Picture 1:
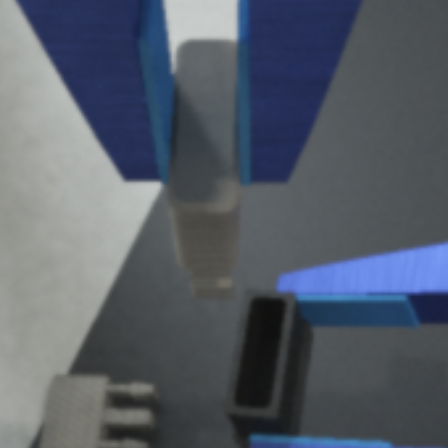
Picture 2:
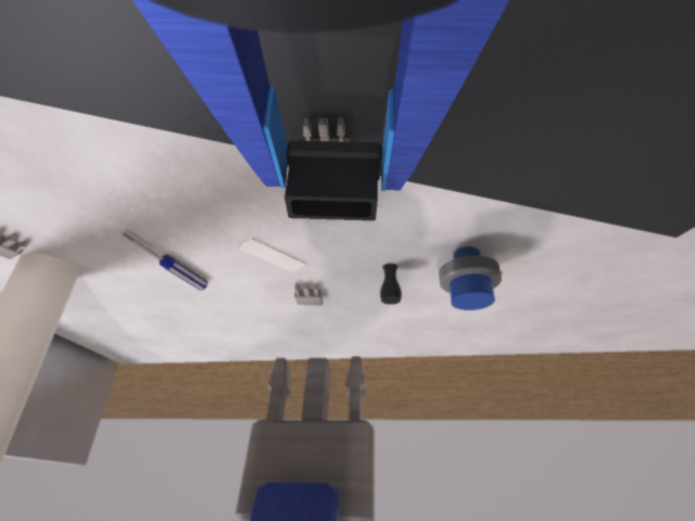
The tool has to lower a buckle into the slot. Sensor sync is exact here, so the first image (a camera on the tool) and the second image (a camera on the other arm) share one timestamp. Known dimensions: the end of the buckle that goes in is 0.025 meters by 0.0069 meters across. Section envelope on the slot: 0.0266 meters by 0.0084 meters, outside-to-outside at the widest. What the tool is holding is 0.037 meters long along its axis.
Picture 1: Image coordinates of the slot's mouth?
(260, 351)
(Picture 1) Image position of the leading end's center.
(215, 240)
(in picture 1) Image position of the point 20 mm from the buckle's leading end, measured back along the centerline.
(210, 180)
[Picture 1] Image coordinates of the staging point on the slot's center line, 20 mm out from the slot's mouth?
(245, 314)
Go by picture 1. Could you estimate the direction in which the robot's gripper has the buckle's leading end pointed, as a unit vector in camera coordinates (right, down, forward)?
[0.04, 0.37, 0.93]
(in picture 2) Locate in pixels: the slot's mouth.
(331, 208)
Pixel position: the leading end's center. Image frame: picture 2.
(320, 362)
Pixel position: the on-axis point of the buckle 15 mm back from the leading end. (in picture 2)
(314, 419)
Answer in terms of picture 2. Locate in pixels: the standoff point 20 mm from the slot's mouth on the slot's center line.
(327, 260)
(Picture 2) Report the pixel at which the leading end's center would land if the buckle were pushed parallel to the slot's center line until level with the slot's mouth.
(331, 208)
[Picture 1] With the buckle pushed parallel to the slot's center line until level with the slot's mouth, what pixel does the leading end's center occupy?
(260, 351)
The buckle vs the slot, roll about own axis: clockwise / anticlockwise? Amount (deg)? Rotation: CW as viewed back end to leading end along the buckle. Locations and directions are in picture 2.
8 degrees anticlockwise
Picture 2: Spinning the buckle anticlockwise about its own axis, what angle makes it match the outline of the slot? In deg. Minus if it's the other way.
-8
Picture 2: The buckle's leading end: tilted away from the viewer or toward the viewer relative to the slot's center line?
Away
